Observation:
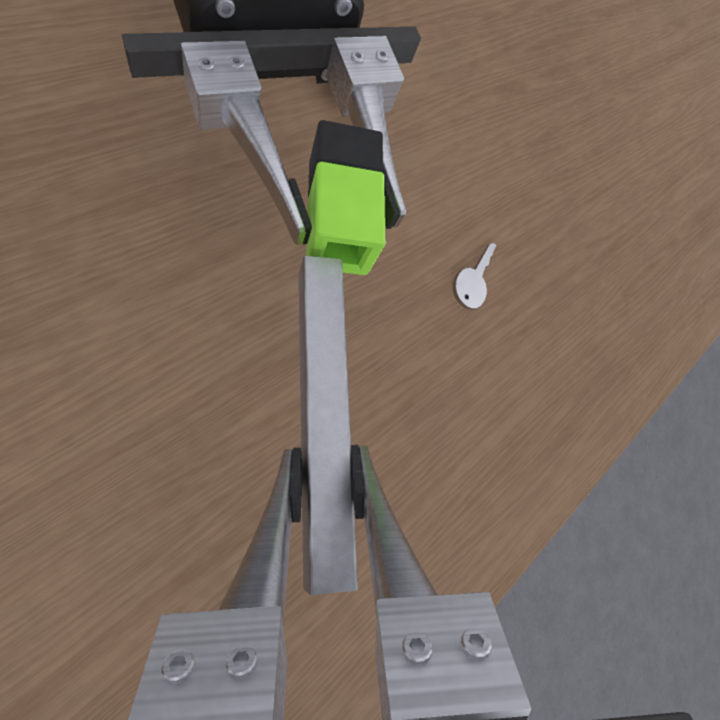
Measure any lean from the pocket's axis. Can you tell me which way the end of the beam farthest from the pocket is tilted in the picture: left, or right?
Right
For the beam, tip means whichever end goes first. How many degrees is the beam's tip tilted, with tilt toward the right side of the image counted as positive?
-2.8°
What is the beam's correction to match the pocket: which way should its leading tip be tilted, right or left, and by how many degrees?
Right, 2.8 degrees
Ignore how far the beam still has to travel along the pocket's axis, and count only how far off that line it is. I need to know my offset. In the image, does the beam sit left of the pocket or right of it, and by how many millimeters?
Left of it, 6 mm
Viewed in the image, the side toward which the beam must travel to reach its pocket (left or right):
Right
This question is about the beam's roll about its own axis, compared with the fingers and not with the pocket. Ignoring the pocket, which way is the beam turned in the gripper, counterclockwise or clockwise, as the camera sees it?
It's turned clockwise in the gripper.
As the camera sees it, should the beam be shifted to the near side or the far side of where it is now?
the near side
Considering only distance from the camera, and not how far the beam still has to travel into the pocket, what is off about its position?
It is too far from the camera
